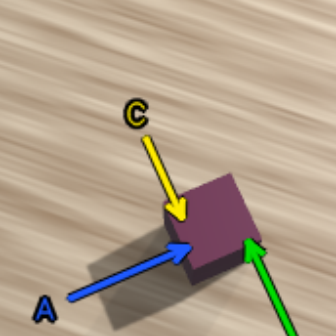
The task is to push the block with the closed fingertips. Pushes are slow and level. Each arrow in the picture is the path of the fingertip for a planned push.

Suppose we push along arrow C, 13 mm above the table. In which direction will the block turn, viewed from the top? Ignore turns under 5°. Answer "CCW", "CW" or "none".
CCW

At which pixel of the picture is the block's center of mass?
[210, 231]

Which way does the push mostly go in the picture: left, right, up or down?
down

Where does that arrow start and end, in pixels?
From [146, 138] to [182, 217]
